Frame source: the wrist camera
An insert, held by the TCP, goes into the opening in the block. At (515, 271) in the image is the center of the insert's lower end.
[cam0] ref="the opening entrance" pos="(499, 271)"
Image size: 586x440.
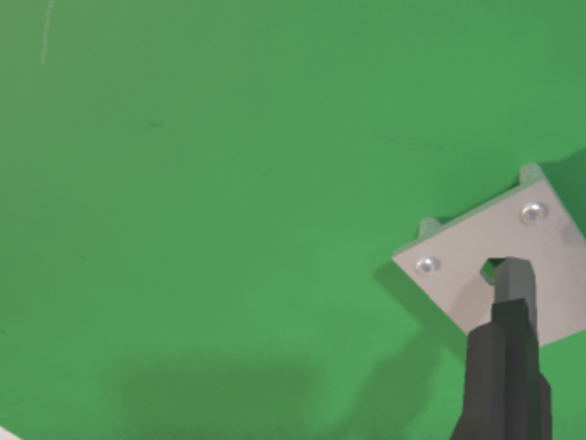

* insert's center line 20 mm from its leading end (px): (515, 347)
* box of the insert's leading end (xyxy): [496, 256, 534, 285]
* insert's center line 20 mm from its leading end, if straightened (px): (516, 346)
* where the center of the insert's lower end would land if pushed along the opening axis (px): (514, 236)
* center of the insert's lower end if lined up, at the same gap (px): (499, 306)
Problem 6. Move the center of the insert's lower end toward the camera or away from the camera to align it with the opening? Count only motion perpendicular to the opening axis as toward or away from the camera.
away
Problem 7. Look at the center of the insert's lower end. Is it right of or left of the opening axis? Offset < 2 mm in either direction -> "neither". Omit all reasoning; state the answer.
right
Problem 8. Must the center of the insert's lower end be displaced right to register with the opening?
no
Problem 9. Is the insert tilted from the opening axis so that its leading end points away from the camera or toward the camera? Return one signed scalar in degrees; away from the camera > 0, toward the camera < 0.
0
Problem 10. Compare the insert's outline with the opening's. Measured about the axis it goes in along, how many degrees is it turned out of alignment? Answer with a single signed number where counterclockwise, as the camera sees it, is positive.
-16 degrees
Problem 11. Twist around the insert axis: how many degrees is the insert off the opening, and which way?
16°, clockwise
